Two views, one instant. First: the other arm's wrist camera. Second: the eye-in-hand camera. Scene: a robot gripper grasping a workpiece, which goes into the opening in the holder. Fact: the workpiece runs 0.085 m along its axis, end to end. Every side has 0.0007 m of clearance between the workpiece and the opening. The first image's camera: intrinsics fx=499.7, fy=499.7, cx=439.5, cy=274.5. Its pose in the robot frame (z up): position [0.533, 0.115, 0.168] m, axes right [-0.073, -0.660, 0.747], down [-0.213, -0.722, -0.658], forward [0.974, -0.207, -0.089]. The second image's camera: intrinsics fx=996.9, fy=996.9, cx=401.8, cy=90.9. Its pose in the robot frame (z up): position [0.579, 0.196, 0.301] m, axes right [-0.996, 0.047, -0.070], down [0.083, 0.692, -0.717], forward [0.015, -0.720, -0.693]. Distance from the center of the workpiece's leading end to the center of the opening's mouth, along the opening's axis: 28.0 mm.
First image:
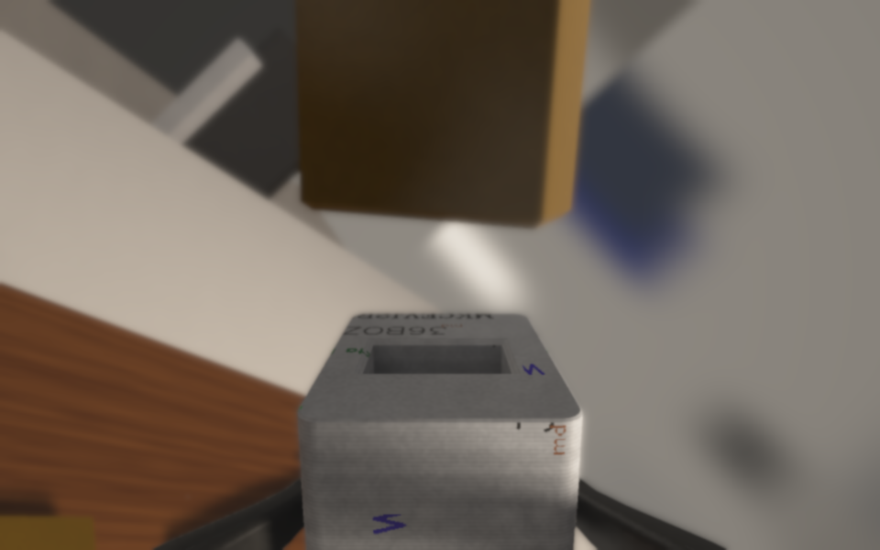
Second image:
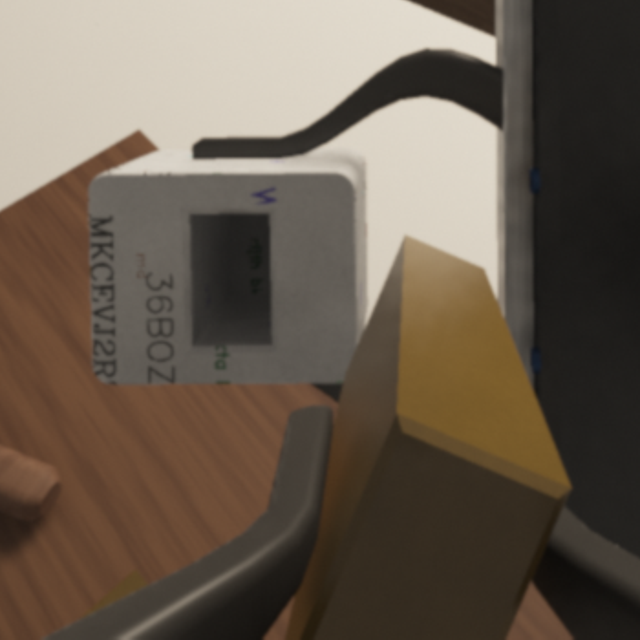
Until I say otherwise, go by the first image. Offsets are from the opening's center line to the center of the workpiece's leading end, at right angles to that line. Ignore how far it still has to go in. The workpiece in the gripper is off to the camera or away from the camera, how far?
To the camera, 34 mm.
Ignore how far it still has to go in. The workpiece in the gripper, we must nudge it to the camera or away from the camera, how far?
Away from the camera, 34 mm.
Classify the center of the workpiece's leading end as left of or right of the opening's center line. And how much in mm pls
0 mm
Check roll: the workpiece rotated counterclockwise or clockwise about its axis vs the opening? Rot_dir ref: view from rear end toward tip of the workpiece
Clockwise
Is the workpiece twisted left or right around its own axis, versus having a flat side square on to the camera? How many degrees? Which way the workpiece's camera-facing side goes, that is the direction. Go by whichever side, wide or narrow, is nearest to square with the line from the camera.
24° left
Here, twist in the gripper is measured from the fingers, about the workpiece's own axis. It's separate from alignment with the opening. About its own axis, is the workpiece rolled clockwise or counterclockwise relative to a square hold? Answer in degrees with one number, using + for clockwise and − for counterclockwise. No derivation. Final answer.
24
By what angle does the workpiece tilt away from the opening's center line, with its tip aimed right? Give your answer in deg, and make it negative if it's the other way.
-2
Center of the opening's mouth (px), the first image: (437, 354)
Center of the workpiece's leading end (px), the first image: (439, 214)
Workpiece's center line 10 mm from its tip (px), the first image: (443, 107)
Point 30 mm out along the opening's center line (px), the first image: (437, 182)
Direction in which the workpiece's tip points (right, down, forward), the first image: [-0.04, 0.98, 0.22]
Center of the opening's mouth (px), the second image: (229, 281)
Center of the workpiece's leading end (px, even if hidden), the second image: (415, 318)
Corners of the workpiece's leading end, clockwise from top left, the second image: (407, 240), (477, 270), (422, 397), (352, 367)
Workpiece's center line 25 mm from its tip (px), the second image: (415, 364)
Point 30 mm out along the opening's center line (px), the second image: (193, 326)
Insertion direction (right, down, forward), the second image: [0.01, -0.04, 1.00]
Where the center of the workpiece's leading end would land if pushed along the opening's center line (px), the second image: (414, 277)
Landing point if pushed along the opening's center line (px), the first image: (439, 467)
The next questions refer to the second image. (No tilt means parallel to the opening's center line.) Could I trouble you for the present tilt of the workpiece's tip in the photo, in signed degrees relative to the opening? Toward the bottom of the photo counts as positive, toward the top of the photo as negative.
+2°
